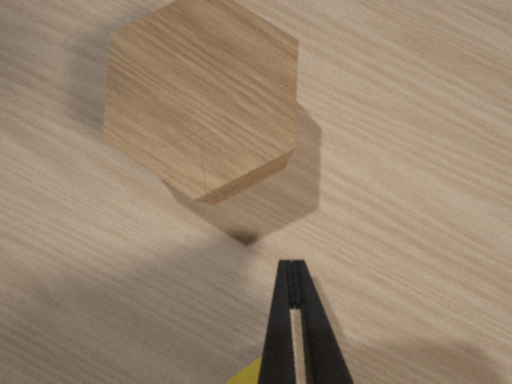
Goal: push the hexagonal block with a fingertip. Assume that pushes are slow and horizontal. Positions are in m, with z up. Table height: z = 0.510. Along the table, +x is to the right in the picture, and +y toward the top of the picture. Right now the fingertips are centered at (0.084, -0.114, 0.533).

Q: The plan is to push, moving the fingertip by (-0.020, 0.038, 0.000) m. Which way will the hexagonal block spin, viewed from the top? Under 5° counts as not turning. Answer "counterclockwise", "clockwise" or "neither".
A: neither

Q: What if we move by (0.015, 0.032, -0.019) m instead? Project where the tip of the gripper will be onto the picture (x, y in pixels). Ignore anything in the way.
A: (324, 176)

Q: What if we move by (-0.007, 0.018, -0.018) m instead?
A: (269, 211)

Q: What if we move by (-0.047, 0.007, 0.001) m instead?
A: (155, 243)

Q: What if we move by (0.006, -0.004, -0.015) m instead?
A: (303, 268)
